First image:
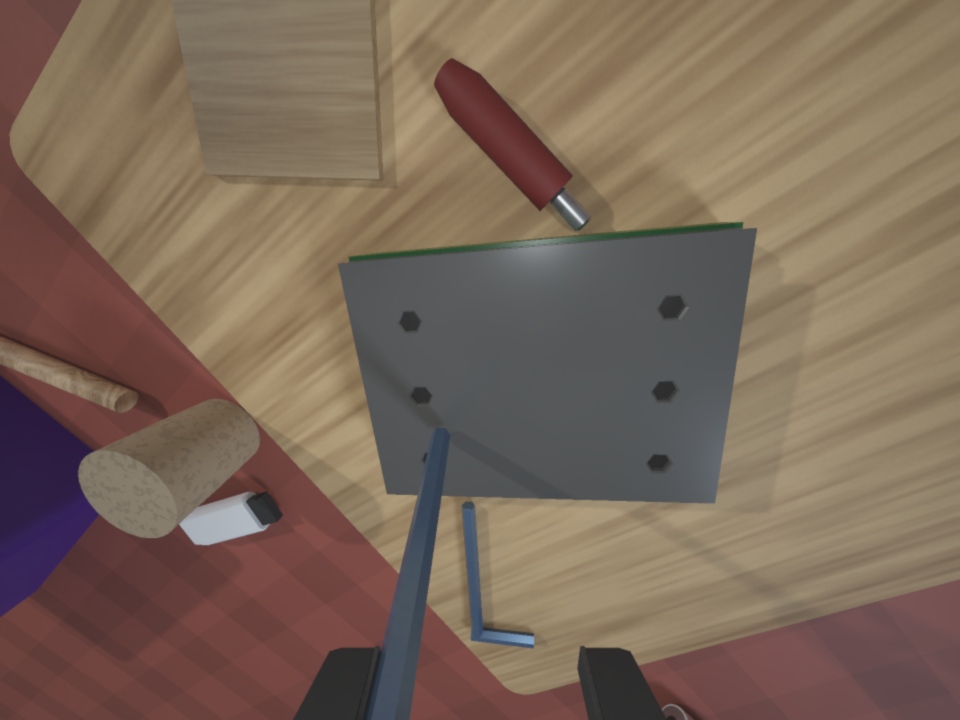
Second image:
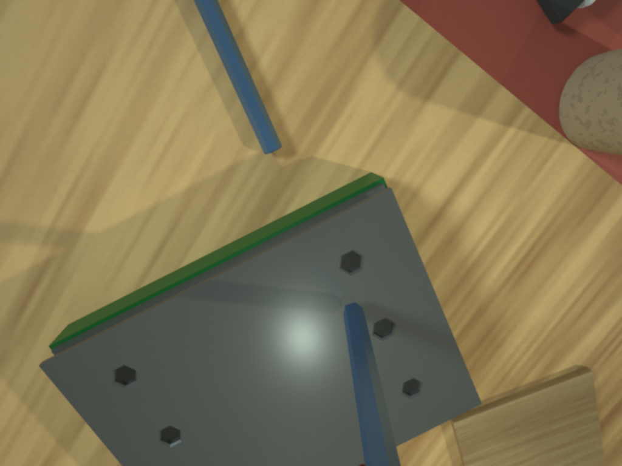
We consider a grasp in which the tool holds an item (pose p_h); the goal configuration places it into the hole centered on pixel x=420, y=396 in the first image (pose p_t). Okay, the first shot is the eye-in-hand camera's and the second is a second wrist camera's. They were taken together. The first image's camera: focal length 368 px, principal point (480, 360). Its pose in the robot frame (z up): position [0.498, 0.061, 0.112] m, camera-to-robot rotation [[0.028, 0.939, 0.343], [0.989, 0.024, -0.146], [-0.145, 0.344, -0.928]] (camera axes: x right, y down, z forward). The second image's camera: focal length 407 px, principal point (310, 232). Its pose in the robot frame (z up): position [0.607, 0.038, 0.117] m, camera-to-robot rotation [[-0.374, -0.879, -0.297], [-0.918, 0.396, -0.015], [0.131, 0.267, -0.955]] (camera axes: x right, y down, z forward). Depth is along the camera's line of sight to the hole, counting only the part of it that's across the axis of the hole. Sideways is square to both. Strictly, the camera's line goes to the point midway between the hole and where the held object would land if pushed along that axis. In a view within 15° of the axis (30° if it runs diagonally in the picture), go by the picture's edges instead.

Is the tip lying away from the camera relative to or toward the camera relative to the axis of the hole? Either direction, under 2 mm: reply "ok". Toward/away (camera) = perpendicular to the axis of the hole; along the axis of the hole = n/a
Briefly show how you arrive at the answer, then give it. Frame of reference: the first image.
The first image: tip at (441, 434), hole at (420, 396)
The second image: tip at (353, 310), hole at (384, 329)
Let g be the gap along the axis, d the offset away from the first image's camera, and s the offset to the right in the first image
s ≈ 10.4 mm
In the first image it looks 5.9 mm out along the axis: 0.52 g + 0.85 d - 0.08 s = 5.9
In the second image it looks -7.9 mm out along the axis: 0.55 g - 0.65 d - 0.51 s = -7.9
Solving: g = 2.7 mm, d = 6.3 mm
Answer: Away
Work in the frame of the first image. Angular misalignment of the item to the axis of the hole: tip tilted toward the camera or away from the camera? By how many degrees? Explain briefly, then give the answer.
If it were straight, the item would be seen about 35° from end-on
It's seen about 31° from end-on
Its rear end leans 35 - 31 = 4° toward the camera, so its tip points away from the camera
Answer: Away, 4°
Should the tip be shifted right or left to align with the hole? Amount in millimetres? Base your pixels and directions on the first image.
Left, 10.4 mm
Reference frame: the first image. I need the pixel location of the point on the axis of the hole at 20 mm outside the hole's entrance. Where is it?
(396, 433)
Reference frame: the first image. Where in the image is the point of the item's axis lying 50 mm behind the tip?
(410, 598)
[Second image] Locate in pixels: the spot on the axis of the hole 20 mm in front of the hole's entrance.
(410, 372)
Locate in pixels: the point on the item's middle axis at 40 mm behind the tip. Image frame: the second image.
(376, 433)
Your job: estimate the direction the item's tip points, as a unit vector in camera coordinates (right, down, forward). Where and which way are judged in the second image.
[0.00, -0.33, 0.94]
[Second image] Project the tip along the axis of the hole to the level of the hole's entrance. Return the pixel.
(350, 306)
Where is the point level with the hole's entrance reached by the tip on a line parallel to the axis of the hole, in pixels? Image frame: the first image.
(443, 429)
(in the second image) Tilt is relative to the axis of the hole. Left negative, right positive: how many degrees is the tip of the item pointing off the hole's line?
8°
